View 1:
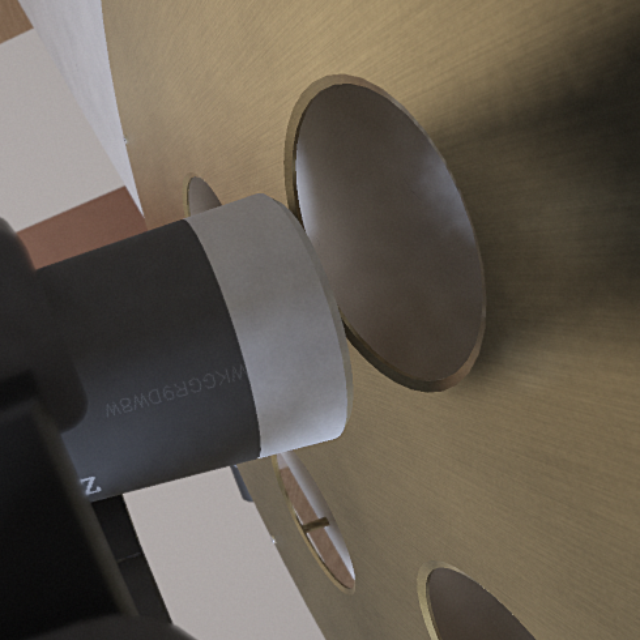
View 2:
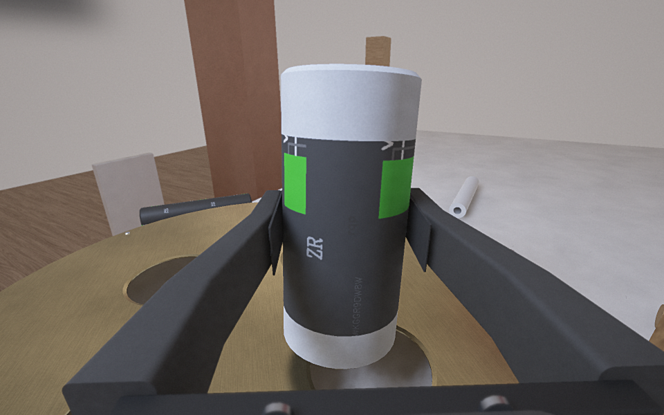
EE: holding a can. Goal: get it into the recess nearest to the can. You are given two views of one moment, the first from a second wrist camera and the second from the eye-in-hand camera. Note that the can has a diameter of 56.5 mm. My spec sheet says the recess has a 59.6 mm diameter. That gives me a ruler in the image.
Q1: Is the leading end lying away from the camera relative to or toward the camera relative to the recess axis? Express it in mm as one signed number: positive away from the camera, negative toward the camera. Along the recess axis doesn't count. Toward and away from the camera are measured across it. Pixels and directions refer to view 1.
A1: +16.1
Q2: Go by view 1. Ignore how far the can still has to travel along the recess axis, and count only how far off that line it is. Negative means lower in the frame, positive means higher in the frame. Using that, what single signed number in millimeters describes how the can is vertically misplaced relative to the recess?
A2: -9.2 mm
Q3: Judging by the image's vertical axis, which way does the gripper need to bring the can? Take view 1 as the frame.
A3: Up
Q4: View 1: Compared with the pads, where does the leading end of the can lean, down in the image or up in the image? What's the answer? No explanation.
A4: down
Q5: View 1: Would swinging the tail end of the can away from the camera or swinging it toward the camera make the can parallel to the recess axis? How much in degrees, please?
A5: toward, 4 deg
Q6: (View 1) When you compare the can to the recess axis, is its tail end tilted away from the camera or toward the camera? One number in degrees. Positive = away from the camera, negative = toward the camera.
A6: +4
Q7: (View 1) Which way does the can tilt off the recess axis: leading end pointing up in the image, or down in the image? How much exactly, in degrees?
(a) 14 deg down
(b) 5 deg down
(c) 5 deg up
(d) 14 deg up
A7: b
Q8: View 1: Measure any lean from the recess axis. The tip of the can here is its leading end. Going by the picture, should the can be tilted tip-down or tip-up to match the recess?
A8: tip-up
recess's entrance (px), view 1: [363, 241]
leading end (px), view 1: [298, 314]
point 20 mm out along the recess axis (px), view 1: [264, 280]
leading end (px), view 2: [339, 330]
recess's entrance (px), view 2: [370, 363]
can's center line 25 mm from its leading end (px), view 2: [341, 287]
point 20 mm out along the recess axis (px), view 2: [371, 331]
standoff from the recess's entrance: 11.0 mm
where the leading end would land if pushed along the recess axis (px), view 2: [339, 346]
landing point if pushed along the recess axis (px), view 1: [347, 295]
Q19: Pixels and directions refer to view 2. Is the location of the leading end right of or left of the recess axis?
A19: left
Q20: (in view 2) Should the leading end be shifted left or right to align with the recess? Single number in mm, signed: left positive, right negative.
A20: -16.0
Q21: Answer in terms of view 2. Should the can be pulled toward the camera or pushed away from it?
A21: pulled
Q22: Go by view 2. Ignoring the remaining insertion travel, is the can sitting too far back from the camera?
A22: Yes.
